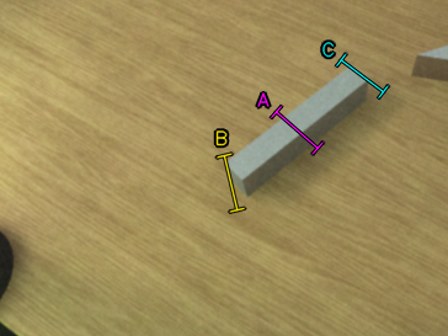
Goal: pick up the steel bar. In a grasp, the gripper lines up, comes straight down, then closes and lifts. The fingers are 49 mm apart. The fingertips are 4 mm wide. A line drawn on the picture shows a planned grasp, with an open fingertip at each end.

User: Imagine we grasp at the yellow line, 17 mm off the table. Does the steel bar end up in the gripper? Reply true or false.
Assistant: false
